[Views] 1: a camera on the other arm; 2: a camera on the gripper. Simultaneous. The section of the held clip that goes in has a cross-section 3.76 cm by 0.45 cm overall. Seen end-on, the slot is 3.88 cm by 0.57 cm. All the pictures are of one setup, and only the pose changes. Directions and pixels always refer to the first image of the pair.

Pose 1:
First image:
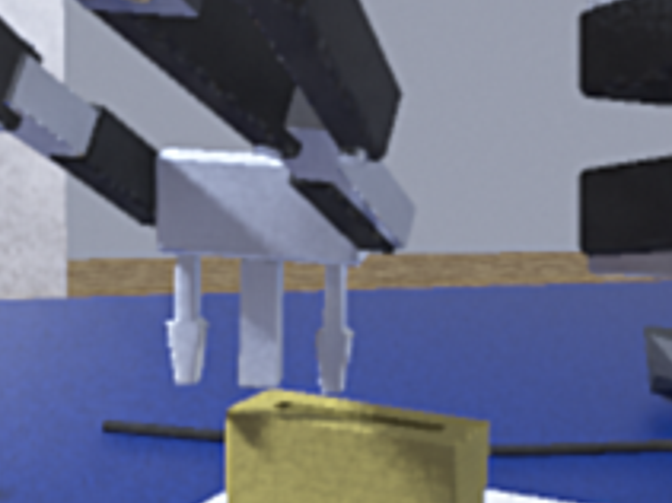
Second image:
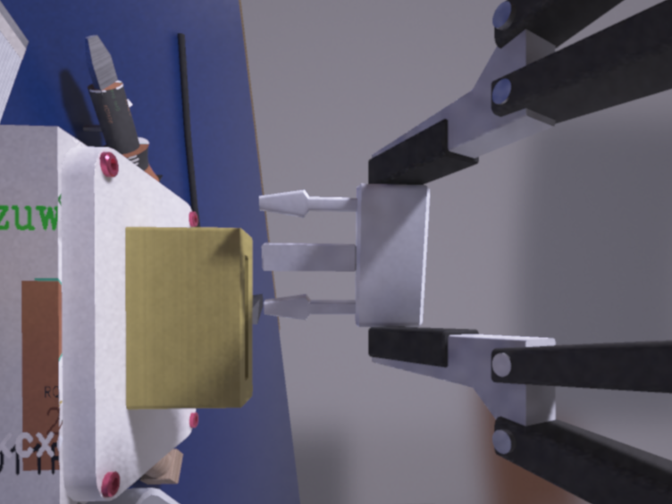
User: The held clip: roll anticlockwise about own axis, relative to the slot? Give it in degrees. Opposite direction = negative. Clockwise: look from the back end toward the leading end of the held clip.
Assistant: 15

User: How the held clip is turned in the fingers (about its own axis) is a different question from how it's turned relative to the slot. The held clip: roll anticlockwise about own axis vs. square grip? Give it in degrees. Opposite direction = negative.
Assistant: 16

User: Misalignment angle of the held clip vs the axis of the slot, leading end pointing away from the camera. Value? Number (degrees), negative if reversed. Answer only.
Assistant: 0
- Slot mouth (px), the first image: x=358, y=416
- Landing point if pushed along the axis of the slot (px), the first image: x=259, y=416
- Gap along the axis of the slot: 6.6 mm

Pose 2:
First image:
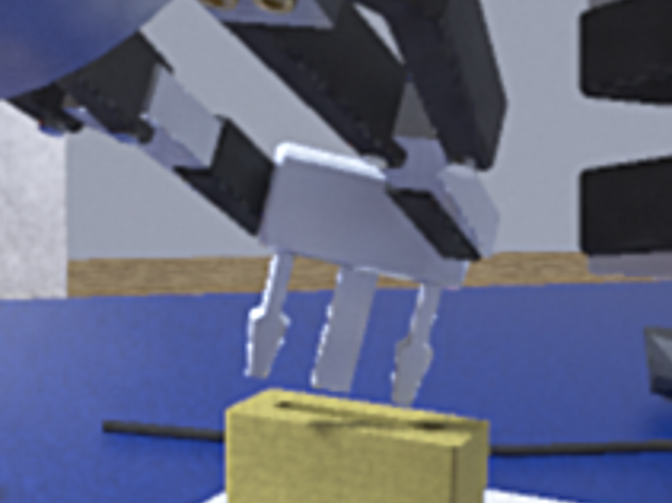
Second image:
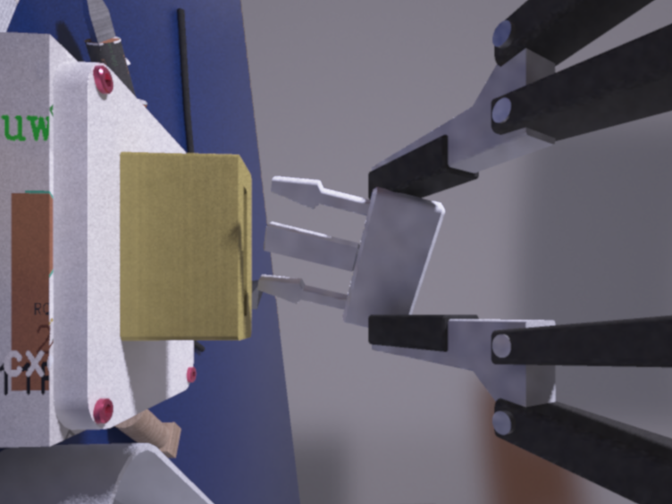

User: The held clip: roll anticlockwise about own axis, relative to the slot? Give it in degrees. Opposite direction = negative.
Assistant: 28

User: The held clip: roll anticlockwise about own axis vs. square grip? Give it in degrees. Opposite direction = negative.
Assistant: 28

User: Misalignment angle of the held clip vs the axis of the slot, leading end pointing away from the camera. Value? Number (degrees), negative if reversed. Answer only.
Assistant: 6
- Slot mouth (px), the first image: x=358, y=416
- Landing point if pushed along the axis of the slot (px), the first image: x=329, y=421
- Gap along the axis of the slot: 7.2 mm

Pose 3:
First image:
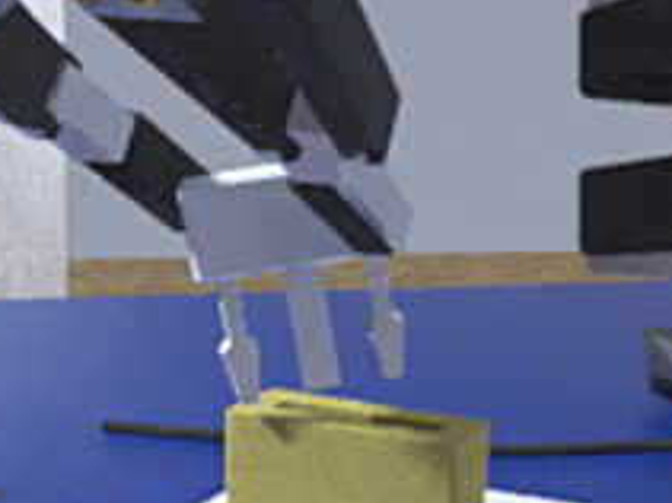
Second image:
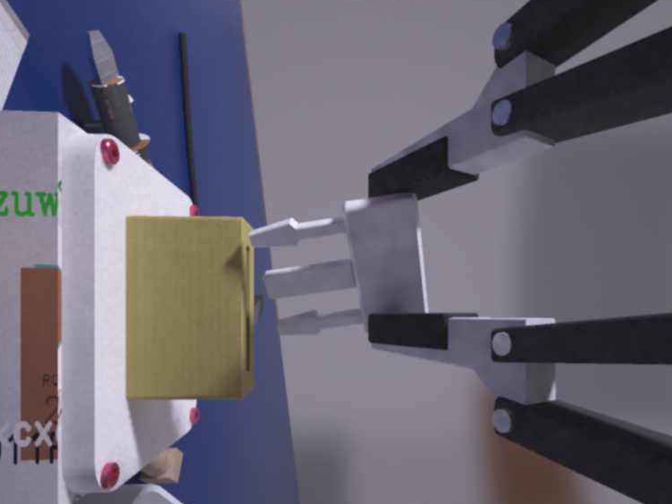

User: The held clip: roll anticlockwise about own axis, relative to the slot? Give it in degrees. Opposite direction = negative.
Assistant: 30

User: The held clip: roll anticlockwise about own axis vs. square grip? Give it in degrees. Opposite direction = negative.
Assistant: 31

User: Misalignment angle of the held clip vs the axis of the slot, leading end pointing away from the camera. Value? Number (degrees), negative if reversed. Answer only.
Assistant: 4
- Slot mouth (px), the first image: x=358, y=416
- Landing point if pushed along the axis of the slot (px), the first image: x=322, y=415
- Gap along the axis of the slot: 6.2 mm

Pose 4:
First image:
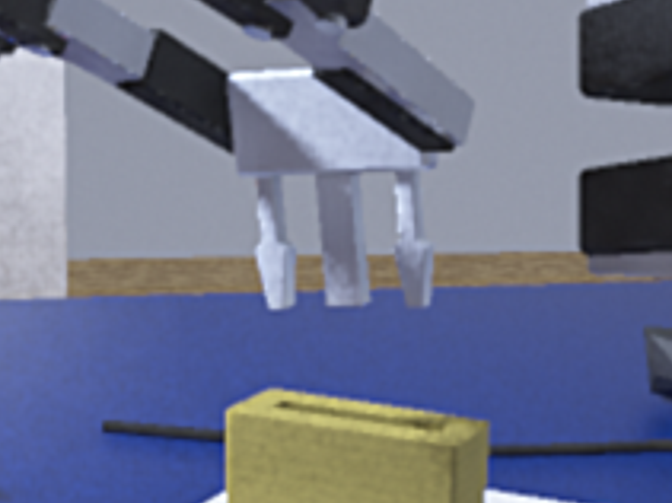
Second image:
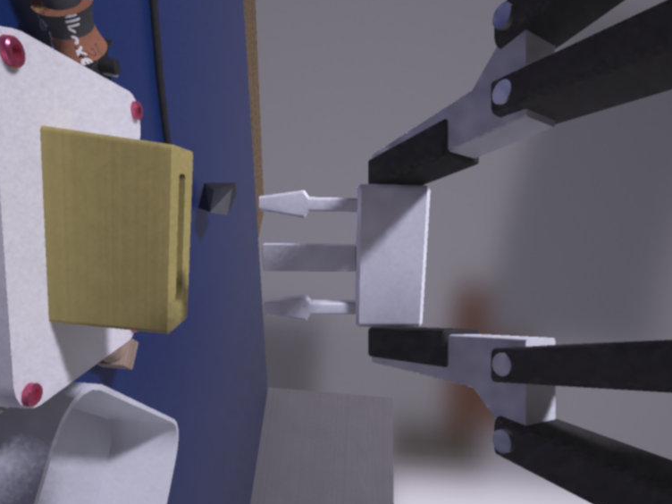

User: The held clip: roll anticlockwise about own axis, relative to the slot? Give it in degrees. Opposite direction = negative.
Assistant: 2

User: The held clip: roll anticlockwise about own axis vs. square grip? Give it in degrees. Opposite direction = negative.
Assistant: 17

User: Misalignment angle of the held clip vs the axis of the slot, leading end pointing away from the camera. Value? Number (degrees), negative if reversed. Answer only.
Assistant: -2
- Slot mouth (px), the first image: x=358, y=416
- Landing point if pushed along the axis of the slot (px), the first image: x=345, y=425
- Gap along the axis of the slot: 25.3 mm

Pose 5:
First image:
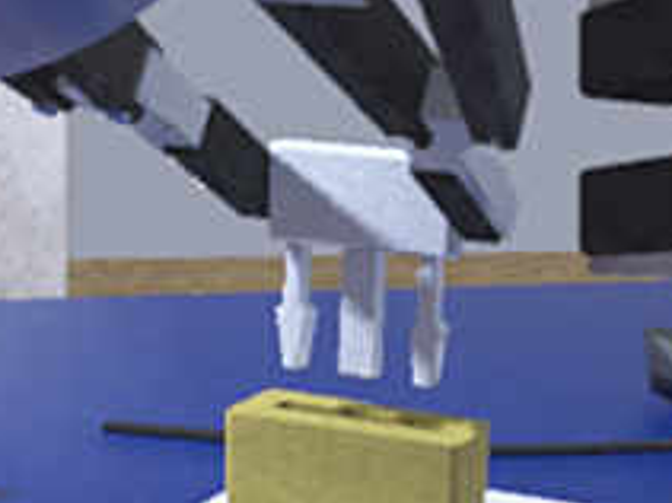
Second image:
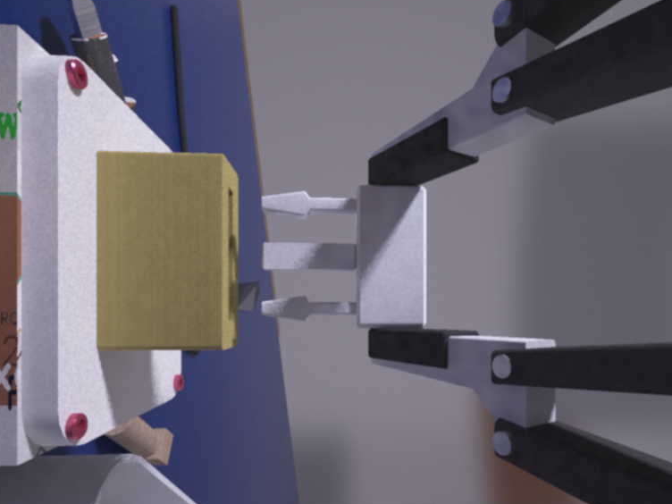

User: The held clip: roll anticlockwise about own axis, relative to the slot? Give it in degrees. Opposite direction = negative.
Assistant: 0

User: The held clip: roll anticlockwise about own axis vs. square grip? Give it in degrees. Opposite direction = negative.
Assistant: 0

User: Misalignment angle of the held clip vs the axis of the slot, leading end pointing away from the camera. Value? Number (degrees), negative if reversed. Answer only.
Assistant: 0
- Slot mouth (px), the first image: x=358, y=416
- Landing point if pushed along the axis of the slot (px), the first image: x=358, y=416
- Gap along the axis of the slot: 9.2 mm
